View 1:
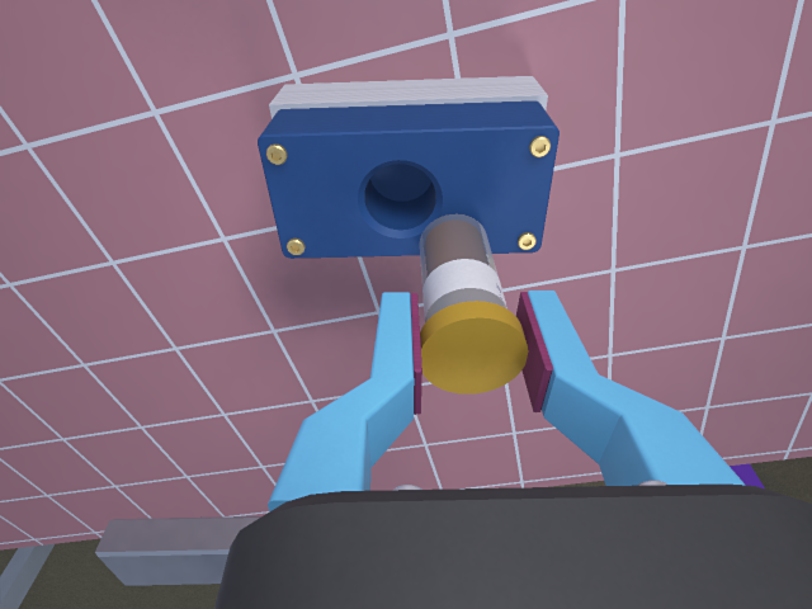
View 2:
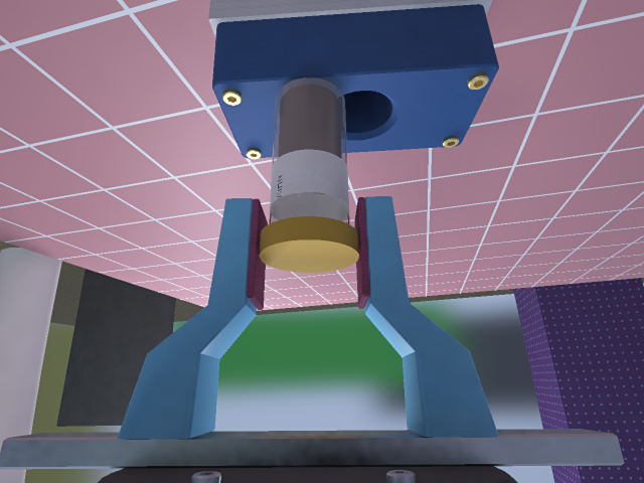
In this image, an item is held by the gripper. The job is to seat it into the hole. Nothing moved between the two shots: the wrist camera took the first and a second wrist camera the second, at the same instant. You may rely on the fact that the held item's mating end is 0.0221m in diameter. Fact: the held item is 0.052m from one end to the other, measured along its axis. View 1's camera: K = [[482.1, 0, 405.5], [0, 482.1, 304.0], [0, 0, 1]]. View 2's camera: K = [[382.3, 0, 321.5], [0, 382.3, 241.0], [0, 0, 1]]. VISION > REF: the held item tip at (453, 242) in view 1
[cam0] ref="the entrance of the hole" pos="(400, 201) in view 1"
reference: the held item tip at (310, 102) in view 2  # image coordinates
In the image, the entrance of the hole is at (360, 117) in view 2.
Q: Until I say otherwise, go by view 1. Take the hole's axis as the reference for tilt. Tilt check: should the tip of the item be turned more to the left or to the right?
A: right
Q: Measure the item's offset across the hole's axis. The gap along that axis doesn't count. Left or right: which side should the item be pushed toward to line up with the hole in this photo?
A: left
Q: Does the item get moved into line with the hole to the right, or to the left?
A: left
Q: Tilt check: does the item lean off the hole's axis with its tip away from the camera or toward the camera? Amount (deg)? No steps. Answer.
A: Toward, 1°
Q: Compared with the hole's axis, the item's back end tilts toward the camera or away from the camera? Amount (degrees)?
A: Away, 1°
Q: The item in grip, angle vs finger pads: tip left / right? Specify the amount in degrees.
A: 0°
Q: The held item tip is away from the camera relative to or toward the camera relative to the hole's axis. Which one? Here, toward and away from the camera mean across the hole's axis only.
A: Away
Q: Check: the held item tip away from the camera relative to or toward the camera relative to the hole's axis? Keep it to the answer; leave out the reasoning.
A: Away
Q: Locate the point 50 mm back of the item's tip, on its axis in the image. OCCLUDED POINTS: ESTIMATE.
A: (472, 352)
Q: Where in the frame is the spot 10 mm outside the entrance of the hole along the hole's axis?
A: (399, 216)
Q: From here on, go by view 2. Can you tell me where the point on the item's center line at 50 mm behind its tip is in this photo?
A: (309, 250)
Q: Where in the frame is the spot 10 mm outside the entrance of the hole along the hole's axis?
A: (362, 141)
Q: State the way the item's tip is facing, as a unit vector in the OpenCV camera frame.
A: [-0.01, -0.93, 0.37]
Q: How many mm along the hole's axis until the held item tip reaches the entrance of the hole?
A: 3.3 mm
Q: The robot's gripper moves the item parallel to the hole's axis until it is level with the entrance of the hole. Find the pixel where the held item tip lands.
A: (309, 93)
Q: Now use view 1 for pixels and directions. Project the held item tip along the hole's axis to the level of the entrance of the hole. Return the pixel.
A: (452, 237)
